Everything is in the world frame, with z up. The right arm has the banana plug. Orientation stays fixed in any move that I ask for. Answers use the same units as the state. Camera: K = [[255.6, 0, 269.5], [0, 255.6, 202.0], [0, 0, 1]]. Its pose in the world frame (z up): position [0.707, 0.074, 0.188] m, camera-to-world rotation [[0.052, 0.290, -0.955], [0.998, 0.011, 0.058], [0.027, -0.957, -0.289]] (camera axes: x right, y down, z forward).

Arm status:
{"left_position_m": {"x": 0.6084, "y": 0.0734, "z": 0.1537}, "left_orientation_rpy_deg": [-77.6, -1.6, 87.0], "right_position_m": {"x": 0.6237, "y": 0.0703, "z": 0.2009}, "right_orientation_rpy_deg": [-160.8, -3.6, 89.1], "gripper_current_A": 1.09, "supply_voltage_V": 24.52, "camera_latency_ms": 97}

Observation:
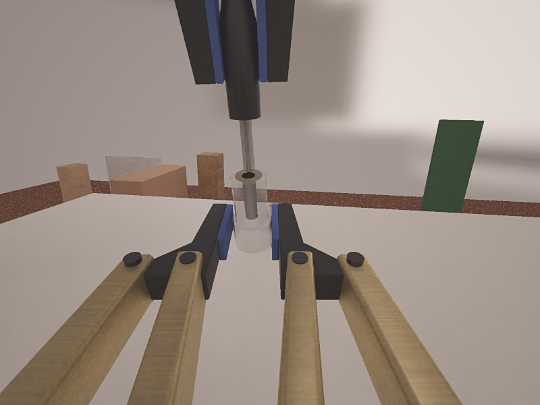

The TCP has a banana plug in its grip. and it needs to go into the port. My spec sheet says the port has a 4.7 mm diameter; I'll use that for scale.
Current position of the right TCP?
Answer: {"x": 0.6237, "y": 0.0703, "z": 0.2009}
